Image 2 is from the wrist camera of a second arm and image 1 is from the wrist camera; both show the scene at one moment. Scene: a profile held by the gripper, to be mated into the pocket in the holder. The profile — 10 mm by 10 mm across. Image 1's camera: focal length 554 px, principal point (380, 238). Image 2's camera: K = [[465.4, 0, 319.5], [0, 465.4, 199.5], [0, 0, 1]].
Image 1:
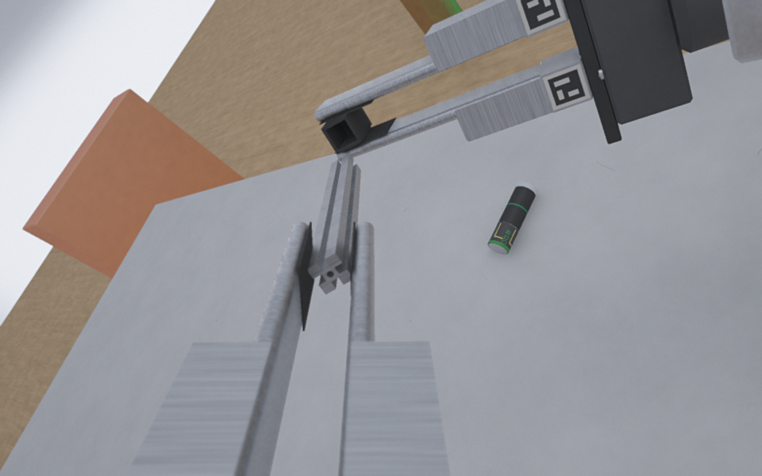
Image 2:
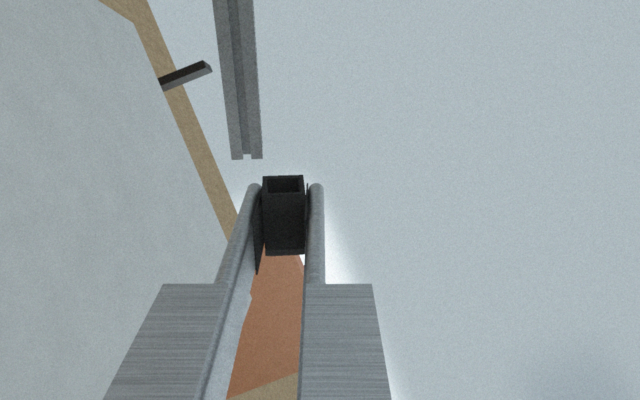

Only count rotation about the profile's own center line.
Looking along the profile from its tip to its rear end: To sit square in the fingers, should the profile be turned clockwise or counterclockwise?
counterclockwise
